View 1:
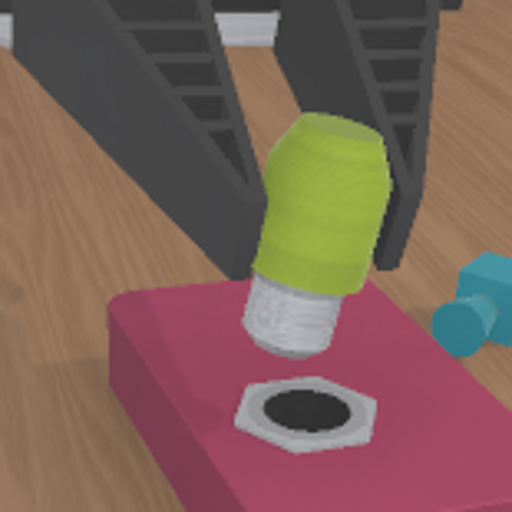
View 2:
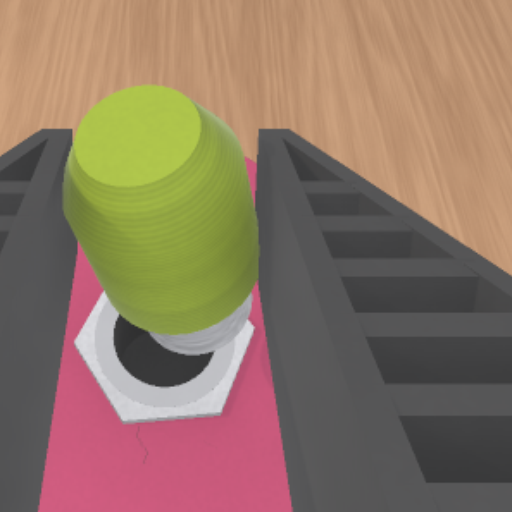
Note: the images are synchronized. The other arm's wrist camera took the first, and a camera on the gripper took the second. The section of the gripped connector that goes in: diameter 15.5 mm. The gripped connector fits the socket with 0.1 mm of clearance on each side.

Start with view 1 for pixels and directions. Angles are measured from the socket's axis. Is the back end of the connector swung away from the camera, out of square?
Yes
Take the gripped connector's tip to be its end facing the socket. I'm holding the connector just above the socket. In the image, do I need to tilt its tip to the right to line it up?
Yes
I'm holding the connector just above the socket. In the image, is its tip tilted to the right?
No
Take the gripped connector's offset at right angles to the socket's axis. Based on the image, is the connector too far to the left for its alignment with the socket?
Yes
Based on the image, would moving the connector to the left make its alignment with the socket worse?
Yes
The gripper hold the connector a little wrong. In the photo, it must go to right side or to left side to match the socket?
Right side
